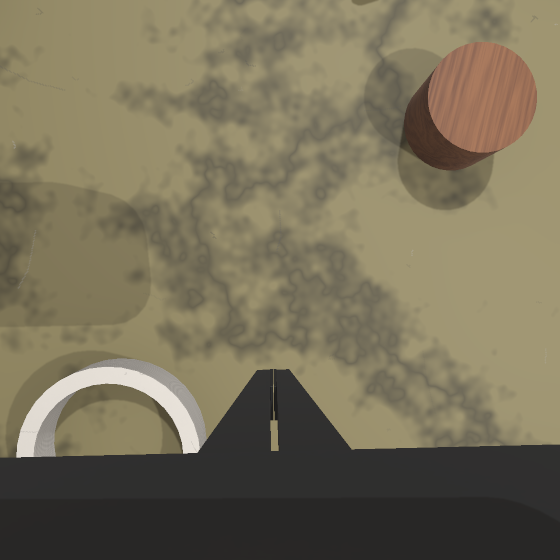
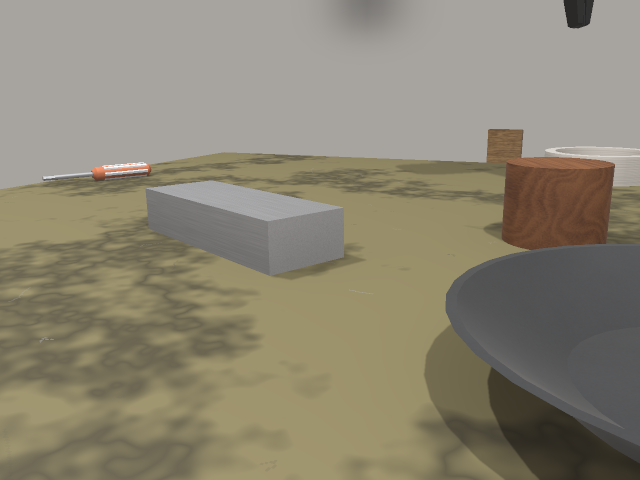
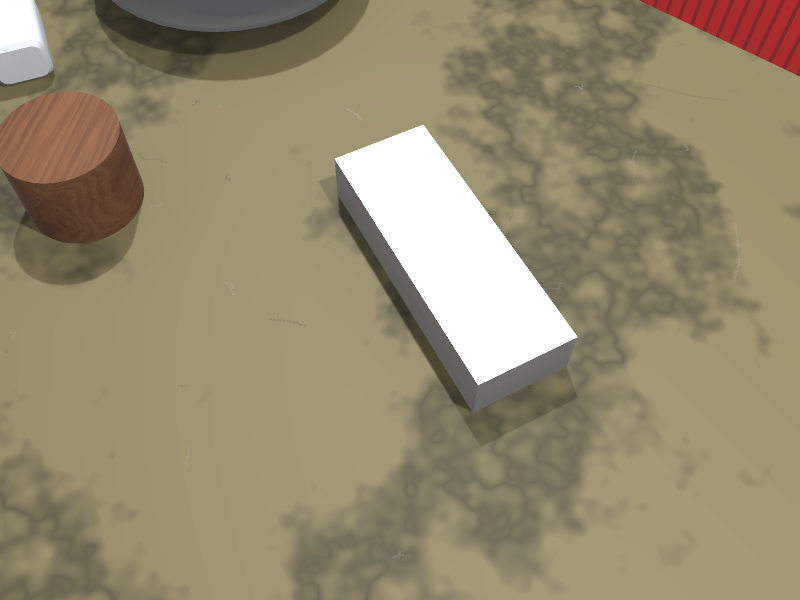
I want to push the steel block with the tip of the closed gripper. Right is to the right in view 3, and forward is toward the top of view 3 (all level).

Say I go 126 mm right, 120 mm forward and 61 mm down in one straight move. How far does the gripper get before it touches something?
All the way
